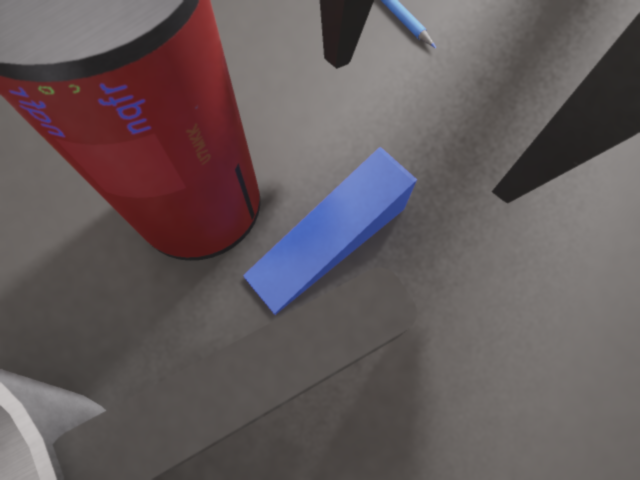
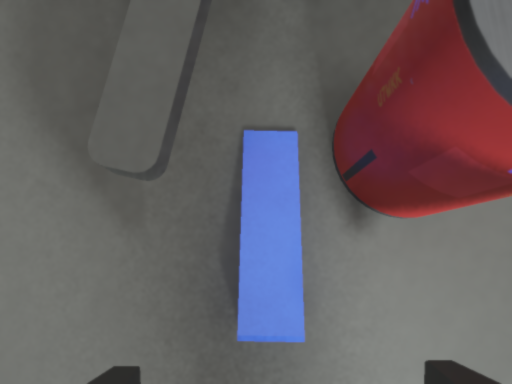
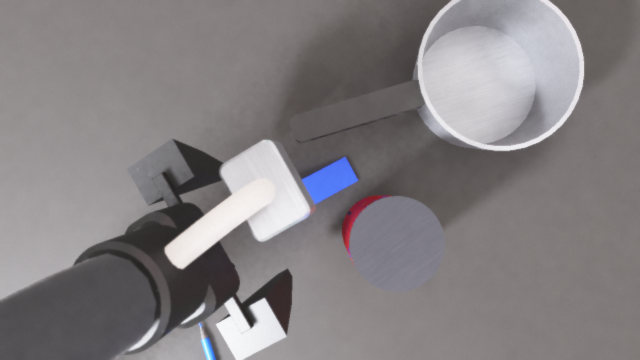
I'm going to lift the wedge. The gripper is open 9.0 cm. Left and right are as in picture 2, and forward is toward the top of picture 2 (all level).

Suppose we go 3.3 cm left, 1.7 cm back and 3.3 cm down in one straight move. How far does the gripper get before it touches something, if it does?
All the way
